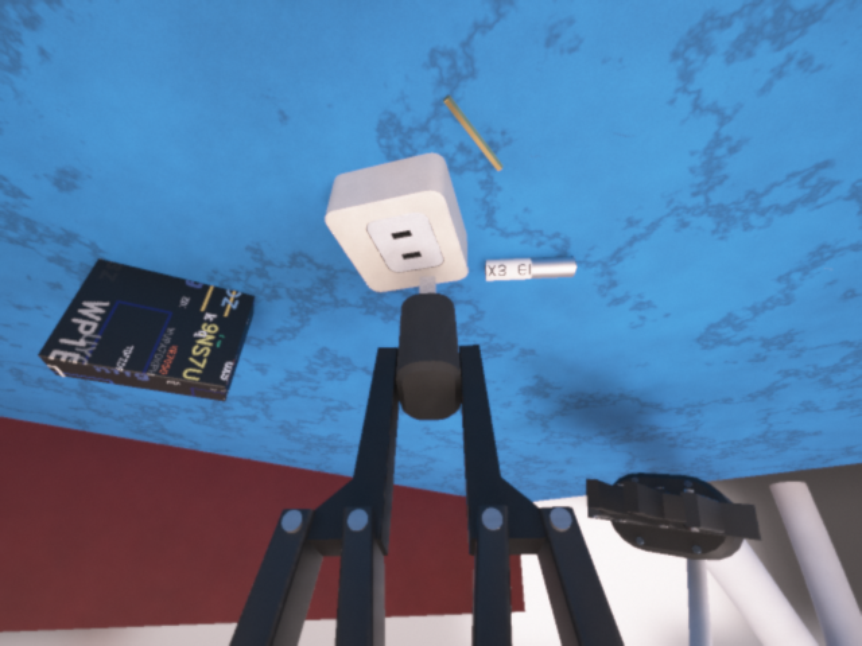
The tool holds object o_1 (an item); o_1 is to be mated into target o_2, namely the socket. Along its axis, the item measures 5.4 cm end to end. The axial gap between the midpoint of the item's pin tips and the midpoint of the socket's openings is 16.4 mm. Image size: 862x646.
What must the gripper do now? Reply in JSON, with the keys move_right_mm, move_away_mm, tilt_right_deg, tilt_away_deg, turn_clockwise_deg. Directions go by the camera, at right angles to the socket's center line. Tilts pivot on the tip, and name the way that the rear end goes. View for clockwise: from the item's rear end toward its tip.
{"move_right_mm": -10.1, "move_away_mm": -7.8, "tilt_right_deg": -1, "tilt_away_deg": 15, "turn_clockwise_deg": -13}
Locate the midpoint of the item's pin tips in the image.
(428, 289)
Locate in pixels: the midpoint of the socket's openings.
(406, 245)
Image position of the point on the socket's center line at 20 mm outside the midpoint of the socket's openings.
(403, 283)
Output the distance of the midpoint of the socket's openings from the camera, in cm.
16.8 cm
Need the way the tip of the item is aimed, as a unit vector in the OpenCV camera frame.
[-0.01, -0.68, 0.73]
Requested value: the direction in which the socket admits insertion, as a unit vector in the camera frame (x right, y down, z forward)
[0.03, -0.85, 0.53]
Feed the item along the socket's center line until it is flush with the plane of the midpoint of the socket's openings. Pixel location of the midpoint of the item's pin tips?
(429, 259)
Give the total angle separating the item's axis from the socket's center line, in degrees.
15 degrees
